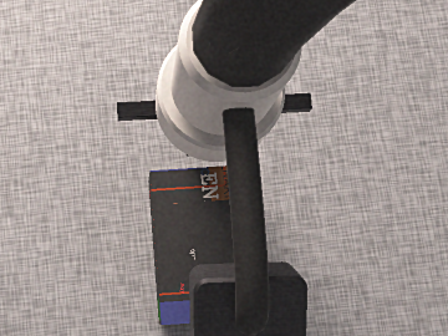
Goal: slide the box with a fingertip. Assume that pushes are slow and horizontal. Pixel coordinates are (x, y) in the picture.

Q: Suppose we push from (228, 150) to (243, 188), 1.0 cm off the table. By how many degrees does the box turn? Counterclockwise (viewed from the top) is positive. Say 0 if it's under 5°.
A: -9

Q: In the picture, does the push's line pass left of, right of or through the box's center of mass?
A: Right of it
